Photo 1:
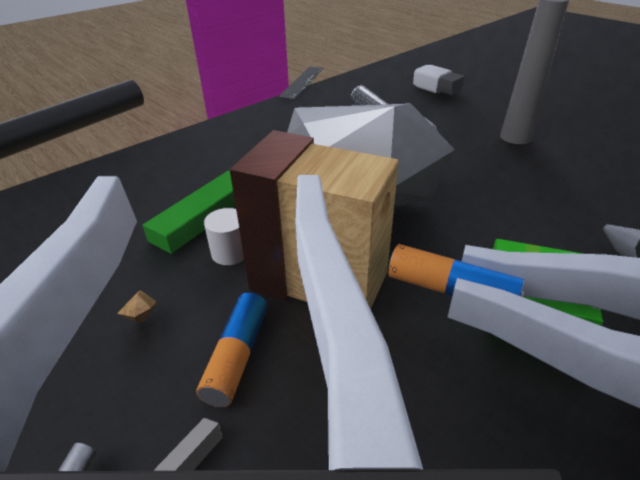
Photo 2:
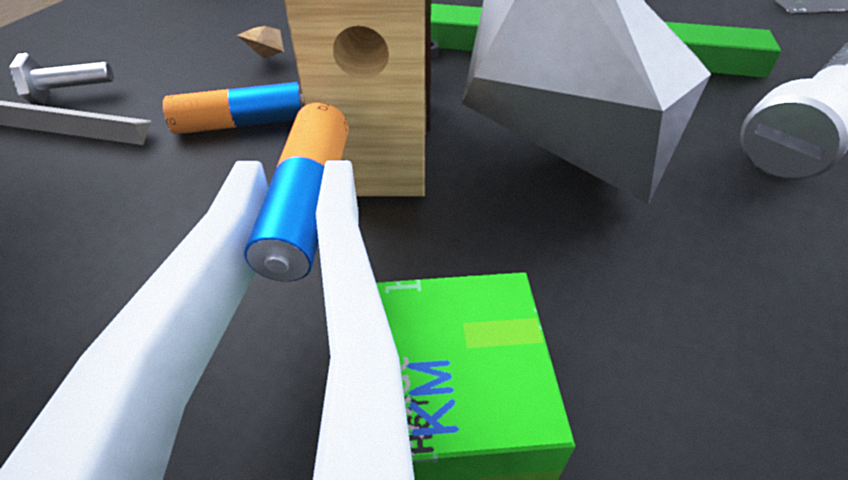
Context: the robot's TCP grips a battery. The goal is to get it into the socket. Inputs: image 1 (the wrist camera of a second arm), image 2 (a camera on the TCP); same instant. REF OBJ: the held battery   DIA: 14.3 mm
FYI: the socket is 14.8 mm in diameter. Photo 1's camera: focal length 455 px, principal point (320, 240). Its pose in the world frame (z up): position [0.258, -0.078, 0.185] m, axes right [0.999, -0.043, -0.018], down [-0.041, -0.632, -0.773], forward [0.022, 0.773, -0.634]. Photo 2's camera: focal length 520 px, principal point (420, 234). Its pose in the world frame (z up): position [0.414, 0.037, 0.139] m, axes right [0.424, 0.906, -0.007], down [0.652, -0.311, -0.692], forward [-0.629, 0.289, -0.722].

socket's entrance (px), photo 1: (385, 209)
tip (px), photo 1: (393, 260)
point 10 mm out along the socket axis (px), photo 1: (408, 214)
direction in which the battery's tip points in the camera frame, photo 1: [-0.90, -0.26, 0.35]
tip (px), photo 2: (322, 124)
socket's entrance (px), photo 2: (360, 53)
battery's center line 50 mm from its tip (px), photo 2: (277, 261)
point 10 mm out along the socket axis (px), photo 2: (357, 72)
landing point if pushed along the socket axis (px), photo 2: (326, 107)
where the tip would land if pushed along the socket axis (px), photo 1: (374, 255)
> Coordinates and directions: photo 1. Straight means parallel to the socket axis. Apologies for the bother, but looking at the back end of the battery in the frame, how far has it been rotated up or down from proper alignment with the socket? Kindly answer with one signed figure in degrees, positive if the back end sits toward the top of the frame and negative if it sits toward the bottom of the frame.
-2°
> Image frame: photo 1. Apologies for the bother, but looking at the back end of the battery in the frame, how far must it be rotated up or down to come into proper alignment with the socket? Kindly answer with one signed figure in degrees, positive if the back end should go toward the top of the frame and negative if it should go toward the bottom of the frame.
+2°
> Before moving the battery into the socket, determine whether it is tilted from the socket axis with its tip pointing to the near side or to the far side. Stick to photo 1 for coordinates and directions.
far side
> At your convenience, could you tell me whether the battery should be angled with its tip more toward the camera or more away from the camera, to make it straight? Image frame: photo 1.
Toward
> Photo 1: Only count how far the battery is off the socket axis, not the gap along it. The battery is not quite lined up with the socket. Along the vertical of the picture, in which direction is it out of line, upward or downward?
Downward
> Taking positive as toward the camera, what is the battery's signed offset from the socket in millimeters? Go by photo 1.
-1.7 mm
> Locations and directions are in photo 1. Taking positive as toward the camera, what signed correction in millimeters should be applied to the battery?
+1.7 mm
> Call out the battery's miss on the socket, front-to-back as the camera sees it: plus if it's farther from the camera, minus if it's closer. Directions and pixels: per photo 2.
+19.2 mm
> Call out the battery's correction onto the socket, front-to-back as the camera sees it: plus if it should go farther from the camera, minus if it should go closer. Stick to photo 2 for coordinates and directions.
-19.2 mm
